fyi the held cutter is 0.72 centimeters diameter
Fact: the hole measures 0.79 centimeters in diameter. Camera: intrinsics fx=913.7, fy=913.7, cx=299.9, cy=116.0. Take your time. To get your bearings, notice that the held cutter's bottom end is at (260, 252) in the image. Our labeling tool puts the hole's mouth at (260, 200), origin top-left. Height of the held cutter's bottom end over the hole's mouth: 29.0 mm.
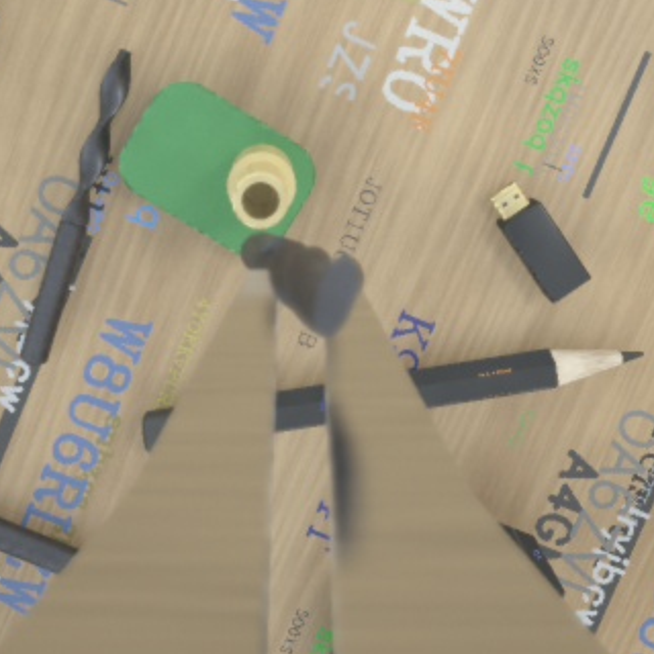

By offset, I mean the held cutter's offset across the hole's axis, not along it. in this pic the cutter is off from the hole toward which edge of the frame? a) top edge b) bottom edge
b
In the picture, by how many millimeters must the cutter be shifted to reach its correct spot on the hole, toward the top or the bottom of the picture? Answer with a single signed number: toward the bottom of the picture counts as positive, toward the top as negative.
-4.5 mm
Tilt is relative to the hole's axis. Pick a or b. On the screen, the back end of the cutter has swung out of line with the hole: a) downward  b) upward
b
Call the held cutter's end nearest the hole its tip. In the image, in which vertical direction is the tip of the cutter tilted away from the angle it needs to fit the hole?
Down
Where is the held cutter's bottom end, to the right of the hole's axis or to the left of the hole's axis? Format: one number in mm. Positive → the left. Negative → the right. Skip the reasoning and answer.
-0.3
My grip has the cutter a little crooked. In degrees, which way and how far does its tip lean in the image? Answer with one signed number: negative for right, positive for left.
5°
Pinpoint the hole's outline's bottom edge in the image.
(260, 219)
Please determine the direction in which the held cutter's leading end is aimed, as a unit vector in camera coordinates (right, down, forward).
[-0.12, 0.10, 0.99]
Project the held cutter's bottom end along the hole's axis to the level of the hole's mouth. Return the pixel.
(262, 222)
